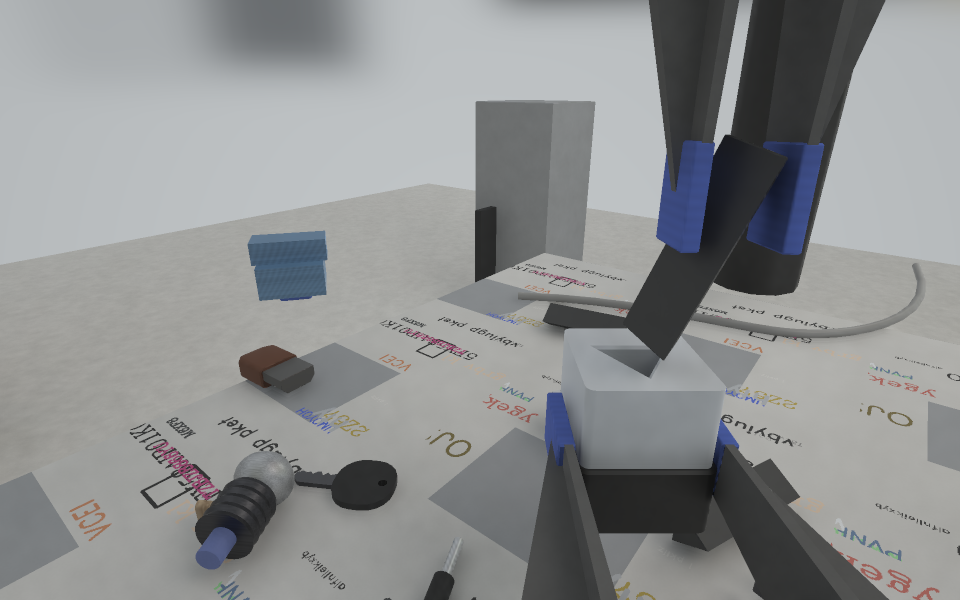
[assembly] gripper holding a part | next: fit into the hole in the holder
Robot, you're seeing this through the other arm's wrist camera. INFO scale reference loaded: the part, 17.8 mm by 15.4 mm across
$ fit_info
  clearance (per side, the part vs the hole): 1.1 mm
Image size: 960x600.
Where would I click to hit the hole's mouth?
(636,355)
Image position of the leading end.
(653,342)
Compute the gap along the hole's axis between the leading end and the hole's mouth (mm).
6.6 mm
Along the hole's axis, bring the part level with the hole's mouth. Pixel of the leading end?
(651,362)
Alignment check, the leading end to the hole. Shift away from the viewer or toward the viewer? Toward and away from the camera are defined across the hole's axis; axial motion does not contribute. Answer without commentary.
Away
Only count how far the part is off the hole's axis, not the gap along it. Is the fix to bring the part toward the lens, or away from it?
Away from the lens, 3.4 mm.
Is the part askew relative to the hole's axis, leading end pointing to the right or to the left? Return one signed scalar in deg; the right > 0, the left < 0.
-20
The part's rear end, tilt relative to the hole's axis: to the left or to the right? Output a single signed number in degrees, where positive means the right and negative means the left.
20
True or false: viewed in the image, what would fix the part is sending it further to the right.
False
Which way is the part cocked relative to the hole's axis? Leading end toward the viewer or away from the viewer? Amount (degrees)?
0°
